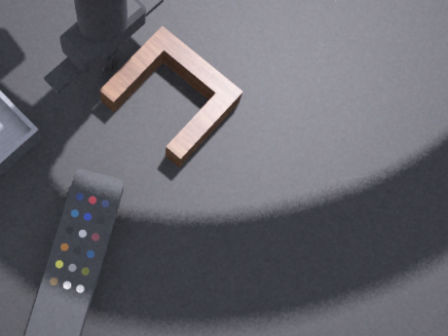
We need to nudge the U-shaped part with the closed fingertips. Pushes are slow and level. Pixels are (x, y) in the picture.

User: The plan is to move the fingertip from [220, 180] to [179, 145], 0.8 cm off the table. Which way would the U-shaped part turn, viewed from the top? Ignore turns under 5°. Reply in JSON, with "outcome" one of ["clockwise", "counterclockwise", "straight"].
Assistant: {"outcome": "clockwise"}
